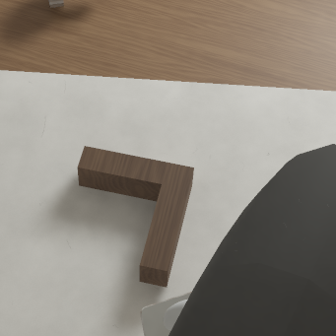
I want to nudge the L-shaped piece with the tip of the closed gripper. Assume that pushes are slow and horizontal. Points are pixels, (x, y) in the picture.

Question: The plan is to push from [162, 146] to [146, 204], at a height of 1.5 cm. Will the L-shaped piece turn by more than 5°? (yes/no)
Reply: no
